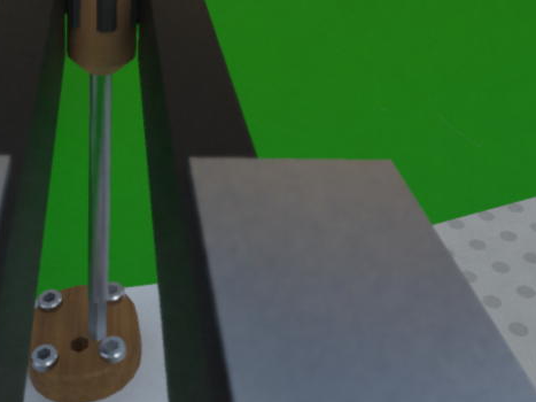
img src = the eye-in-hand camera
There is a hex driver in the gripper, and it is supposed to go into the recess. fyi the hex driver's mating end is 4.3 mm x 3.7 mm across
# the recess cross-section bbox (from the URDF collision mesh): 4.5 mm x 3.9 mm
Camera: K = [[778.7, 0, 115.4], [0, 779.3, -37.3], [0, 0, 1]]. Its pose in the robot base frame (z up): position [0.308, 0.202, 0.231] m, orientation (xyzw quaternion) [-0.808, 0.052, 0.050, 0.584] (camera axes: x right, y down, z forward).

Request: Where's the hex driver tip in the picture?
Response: (97, 334)

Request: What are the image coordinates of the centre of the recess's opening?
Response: (79, 344)

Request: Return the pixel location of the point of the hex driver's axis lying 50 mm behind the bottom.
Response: (100, 123)

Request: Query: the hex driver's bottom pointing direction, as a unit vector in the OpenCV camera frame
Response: [-0.02, 0.95, 0.31]

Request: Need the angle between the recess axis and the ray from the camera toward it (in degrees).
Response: 46.6°

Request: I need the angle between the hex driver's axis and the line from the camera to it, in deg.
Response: 46.5°

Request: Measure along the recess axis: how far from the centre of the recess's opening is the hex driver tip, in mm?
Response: 4 mm

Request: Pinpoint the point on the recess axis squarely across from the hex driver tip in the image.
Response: (76, 328)

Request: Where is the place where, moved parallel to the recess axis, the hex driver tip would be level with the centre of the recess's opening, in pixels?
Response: (100, 351)

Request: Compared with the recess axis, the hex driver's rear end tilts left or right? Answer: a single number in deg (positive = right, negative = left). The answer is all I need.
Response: +9.2

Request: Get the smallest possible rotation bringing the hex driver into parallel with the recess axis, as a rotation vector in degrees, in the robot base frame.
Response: [0, -9, 0]

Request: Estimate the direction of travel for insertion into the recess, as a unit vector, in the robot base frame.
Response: [0.00, 0.00, -1.00]

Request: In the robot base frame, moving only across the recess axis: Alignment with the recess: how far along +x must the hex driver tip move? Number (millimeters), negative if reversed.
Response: -4

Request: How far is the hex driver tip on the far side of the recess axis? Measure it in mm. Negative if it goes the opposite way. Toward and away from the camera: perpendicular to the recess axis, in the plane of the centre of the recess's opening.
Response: -3

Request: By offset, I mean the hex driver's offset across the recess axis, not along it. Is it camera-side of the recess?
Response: Yes.

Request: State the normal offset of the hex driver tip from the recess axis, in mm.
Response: 5 mm
